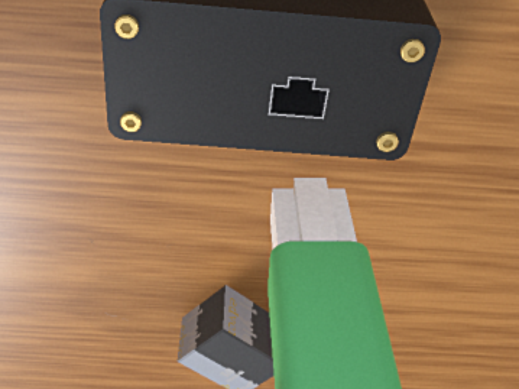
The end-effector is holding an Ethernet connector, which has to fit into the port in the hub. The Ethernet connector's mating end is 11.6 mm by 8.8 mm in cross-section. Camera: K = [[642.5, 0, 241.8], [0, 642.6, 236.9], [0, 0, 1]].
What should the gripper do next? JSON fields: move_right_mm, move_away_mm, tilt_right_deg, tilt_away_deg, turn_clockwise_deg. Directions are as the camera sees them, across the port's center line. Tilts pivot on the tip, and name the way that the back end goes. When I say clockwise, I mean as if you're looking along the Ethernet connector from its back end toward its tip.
{"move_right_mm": 0.1, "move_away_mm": 7.3, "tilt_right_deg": -2, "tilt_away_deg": -1, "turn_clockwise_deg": 3}
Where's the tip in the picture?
(306, 203)
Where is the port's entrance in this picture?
(298, 102)
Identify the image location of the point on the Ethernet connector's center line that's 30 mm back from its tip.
(329, 351)
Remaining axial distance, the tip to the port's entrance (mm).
44.7 mm
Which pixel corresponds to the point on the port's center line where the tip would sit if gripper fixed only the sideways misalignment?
(310, 236)
